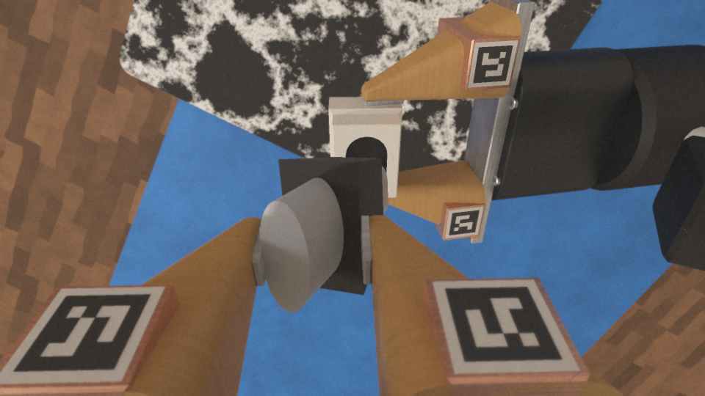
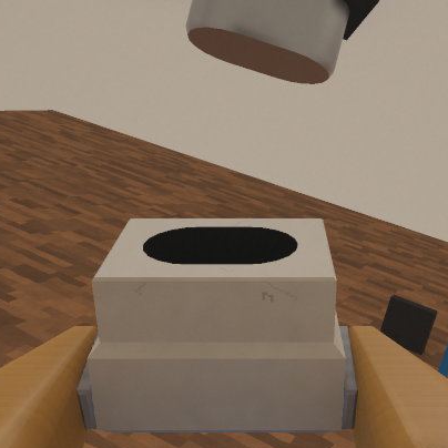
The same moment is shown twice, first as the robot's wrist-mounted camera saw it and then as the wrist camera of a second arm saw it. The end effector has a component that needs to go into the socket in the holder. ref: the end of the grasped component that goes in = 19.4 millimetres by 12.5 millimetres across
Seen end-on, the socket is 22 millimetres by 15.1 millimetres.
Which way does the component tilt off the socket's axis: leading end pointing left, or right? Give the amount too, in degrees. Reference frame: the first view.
right, 21°
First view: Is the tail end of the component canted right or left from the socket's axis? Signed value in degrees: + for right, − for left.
-21
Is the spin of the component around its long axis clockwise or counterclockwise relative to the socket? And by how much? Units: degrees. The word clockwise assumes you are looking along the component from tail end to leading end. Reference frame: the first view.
counterclockwise, 6°
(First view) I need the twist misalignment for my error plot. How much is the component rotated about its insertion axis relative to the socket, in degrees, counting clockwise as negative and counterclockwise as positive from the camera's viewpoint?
6°
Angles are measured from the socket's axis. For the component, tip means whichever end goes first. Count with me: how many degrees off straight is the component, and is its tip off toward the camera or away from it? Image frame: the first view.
18 degrees, away from the camera.
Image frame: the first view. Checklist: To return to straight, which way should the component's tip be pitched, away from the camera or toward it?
The tip should be pitched 18° toward the camera.
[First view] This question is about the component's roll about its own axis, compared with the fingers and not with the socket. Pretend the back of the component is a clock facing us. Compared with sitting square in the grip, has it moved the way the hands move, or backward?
It has moved backward, 3°.
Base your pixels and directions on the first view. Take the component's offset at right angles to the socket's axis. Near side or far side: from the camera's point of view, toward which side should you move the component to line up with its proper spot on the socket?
Far side
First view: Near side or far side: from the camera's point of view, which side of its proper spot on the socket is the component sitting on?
Near side
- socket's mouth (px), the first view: (366, 163)
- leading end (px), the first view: (369, 188)
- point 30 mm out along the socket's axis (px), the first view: (371, 212)
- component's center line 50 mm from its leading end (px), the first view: (288, 255)
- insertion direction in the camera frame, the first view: [-0.02, -0.57, 0.82]
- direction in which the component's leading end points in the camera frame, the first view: [0.37, -0.30, 0.88]
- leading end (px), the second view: (258, 57)
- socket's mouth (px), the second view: (220, 244)
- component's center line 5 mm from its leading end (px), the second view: (269, 18)
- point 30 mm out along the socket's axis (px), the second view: (212, 14)
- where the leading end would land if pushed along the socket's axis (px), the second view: (260, 243)
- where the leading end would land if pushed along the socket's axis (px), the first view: (365, 150)
